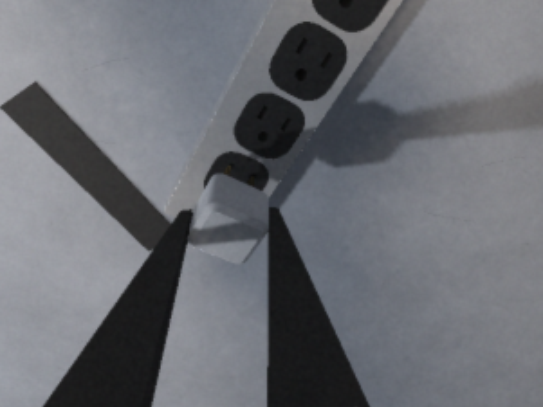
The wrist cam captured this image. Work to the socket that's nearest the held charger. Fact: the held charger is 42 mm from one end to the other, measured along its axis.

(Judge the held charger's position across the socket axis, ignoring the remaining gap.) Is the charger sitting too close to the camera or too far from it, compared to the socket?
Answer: Too close

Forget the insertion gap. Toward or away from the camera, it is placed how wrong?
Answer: Too much toward the camera

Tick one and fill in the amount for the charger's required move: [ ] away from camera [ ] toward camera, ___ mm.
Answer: Away from camera, 6 mm
